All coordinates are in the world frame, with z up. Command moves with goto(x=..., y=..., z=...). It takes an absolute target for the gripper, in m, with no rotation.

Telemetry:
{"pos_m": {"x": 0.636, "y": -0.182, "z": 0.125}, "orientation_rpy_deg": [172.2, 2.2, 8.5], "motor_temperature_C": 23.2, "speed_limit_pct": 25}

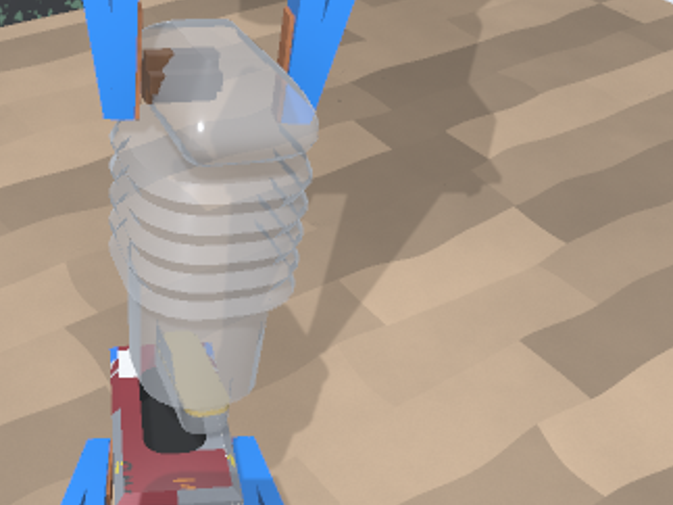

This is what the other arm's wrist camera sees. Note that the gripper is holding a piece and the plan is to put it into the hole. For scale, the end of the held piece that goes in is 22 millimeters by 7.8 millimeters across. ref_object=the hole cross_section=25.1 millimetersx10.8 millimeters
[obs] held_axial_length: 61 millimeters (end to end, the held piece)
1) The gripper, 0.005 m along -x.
goto(x=0.631, y=-0.182, z=0.125)
